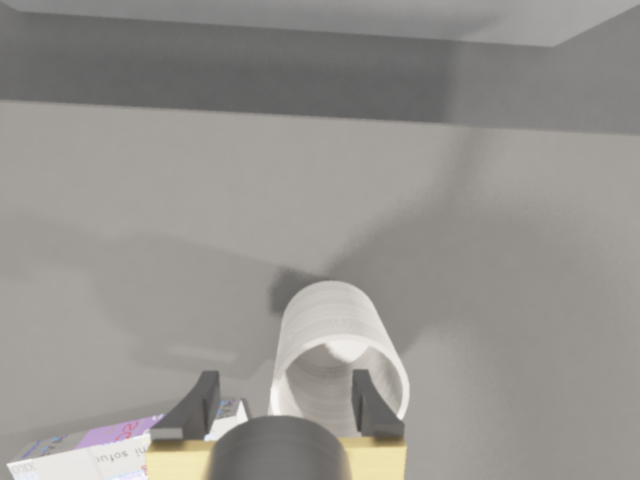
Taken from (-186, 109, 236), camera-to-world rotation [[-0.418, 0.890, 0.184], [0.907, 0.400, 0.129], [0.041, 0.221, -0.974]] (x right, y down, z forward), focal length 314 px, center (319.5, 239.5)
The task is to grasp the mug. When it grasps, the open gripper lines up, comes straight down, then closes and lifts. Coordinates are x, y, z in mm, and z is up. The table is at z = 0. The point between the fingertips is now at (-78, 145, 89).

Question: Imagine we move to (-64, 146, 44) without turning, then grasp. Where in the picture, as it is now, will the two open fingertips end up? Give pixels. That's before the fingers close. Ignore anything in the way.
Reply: (232, 359) and (334, 358)

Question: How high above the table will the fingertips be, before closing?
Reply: 44 mm

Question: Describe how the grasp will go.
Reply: It's held firmly, and lifts cleanly.
